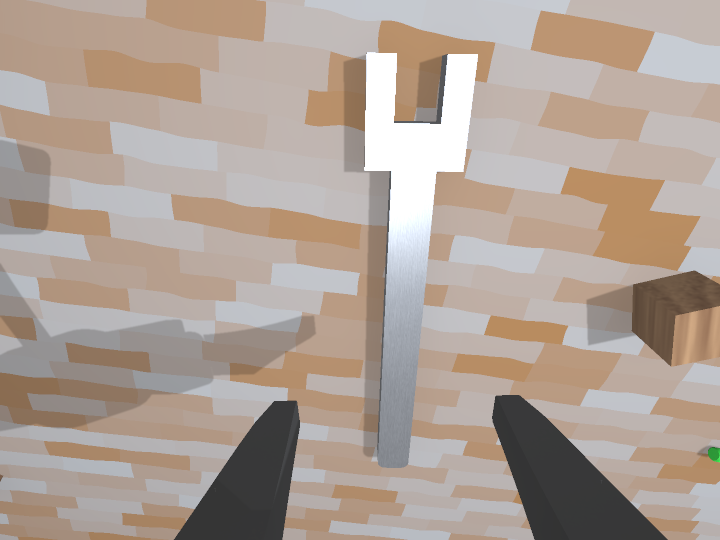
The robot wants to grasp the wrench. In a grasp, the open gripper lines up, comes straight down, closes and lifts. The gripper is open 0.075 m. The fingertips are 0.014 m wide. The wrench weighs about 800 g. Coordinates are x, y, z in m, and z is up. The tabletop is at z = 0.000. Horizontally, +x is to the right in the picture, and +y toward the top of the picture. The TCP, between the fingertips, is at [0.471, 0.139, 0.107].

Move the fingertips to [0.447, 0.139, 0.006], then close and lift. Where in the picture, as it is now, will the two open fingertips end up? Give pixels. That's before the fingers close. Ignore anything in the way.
[282, 287] and [404, 284]

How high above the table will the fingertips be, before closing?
0.006 m

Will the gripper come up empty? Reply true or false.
true

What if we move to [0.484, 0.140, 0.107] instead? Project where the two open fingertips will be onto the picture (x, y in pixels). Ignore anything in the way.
[331, 410] and [526, 405]

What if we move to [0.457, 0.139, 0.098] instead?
[268, 395] and [453, 390]

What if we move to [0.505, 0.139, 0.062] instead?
[380, 342] and [534, 338]

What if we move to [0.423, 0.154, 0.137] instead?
[122, 449] and [371, 443]

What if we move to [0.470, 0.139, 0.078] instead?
[304, 363] and [470, 358]

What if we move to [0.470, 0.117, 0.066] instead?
[310, 382] and [459, 378]

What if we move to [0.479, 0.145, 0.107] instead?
[318, 400] and [517, 395]
